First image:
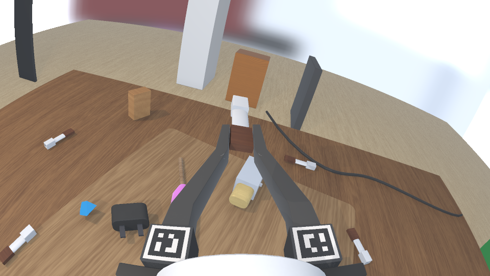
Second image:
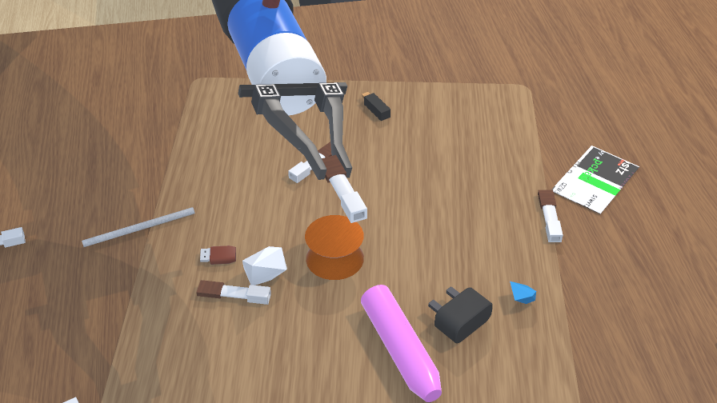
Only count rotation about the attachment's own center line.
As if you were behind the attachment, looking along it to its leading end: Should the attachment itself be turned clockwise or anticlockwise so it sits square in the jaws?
anticlockwise

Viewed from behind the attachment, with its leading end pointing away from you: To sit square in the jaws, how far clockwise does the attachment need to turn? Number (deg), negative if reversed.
-12.7
